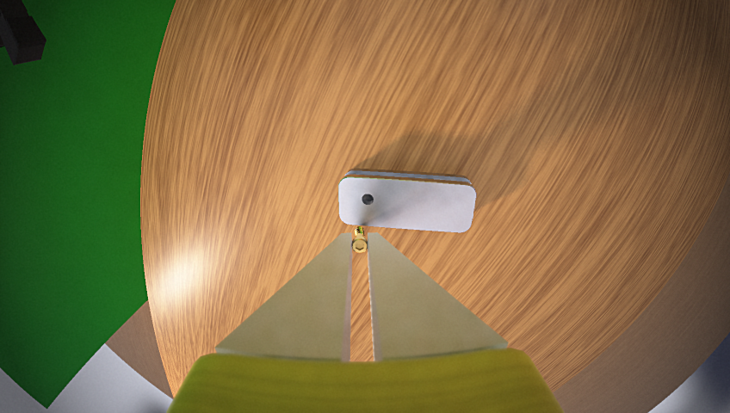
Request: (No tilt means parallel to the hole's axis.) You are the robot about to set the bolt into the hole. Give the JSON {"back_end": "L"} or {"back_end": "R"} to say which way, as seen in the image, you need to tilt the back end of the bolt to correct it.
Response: {"back_end": "L"}
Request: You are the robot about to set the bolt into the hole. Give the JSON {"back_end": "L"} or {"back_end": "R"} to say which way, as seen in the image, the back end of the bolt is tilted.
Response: {"back_end": "R"}
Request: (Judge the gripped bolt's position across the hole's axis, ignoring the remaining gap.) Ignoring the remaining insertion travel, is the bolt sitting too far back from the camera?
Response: Yes.
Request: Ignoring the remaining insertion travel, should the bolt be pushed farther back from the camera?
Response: No.
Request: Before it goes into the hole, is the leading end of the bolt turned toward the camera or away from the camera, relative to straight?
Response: away
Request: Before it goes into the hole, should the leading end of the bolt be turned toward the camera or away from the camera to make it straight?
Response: toward
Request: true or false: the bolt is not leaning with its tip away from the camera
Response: false
